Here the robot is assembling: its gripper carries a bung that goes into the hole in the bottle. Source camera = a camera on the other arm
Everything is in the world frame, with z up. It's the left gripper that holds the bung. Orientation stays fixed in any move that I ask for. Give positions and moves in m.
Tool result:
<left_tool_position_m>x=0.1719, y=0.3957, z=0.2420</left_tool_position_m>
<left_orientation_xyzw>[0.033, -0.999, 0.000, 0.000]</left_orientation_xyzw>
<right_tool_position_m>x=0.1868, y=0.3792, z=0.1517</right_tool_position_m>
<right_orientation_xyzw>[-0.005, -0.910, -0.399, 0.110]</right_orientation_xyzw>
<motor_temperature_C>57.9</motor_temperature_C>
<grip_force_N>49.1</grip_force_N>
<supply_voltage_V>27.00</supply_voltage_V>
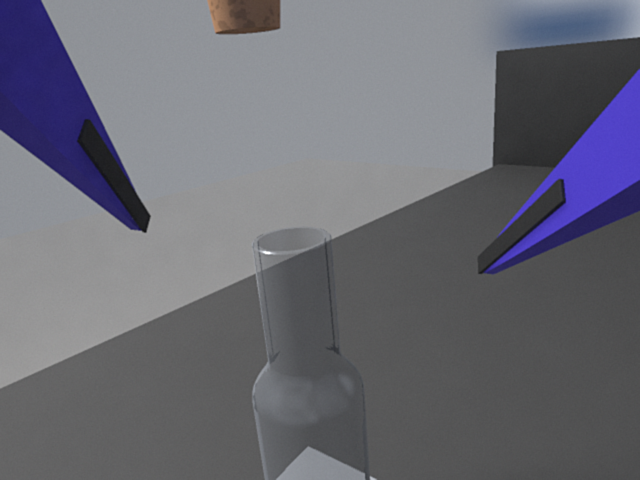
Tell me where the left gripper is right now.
x=0.1719, y=0.3957, z=0.2420
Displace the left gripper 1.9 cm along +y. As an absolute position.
x=0.1719, y=0.4147, z=0.2420
